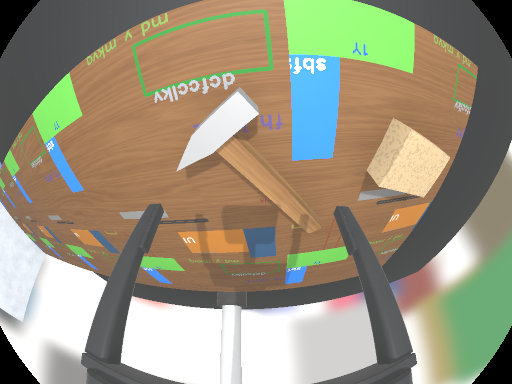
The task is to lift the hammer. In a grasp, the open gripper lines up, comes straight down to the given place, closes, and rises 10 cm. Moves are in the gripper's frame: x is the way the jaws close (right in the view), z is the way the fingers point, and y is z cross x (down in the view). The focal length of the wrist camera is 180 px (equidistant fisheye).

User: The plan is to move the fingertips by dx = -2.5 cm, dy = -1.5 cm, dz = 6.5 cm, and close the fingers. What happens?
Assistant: It's held firmly, and lifts cleanly.
